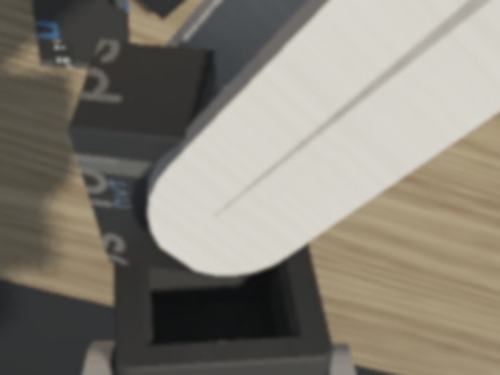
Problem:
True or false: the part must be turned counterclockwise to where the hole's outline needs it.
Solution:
True
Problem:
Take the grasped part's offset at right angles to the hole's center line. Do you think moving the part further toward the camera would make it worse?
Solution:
No
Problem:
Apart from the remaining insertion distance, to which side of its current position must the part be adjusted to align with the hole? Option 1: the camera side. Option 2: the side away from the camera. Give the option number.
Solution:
1
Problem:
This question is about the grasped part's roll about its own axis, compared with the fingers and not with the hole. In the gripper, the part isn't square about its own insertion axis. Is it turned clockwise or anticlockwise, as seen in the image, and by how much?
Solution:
clockwise, 17°
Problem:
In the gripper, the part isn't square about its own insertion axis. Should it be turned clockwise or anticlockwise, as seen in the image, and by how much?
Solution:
anticlockwise, 17°
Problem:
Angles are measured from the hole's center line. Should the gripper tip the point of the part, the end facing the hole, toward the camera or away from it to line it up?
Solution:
Toward the camera
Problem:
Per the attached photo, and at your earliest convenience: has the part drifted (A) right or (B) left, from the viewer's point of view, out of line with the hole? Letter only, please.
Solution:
B
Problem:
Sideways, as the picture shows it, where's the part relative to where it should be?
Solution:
Too far left
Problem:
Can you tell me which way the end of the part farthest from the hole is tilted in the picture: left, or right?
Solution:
Left
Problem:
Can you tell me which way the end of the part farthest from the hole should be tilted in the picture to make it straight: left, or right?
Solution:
Right
